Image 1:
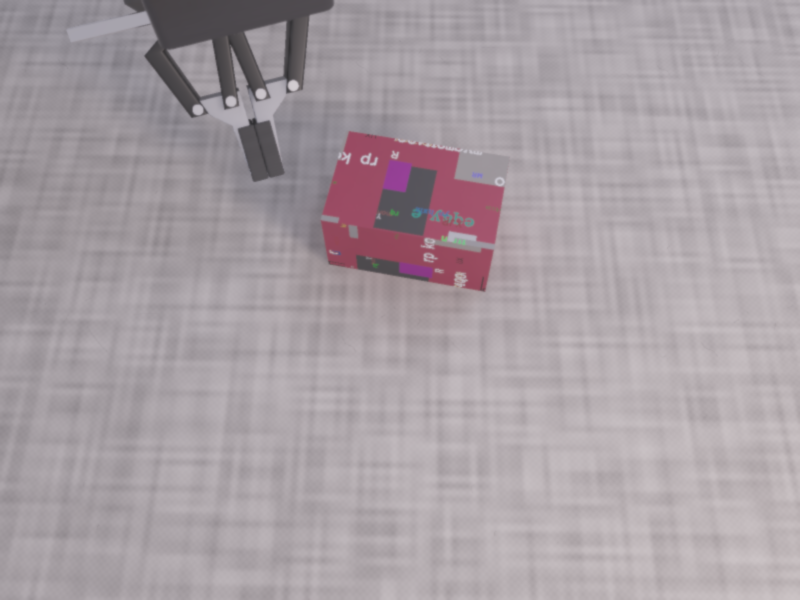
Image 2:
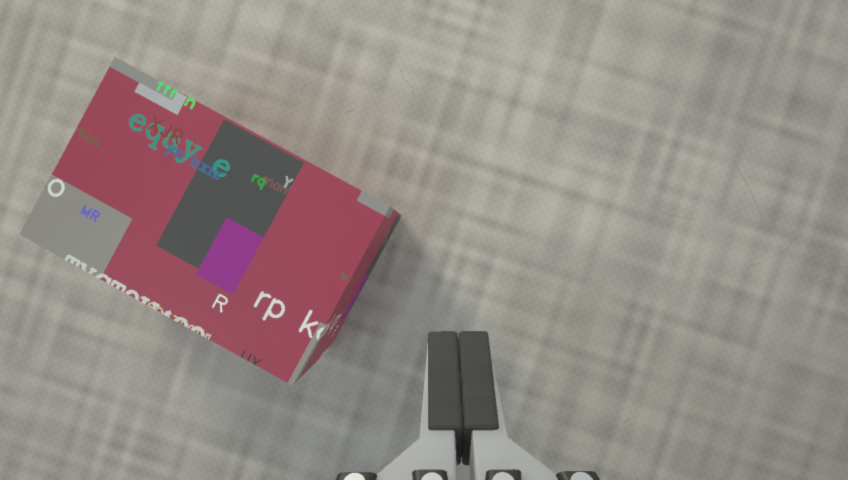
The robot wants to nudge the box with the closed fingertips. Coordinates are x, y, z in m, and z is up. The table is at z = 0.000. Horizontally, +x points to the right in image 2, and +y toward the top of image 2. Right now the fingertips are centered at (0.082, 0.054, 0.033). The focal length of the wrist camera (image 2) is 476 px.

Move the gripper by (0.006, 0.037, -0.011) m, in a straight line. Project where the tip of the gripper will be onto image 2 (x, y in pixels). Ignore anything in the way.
(474, 215)

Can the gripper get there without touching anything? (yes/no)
yes

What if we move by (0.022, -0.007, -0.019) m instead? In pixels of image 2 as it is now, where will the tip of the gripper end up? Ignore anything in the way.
(525, 361)

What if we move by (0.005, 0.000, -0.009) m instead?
(471, 345)

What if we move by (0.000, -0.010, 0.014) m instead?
(460, 406)

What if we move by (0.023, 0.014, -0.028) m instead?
(524, 289)

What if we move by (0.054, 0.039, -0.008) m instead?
(646, 209)

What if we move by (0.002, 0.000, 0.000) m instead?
(464, 352)

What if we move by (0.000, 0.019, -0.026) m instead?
(453, 273)
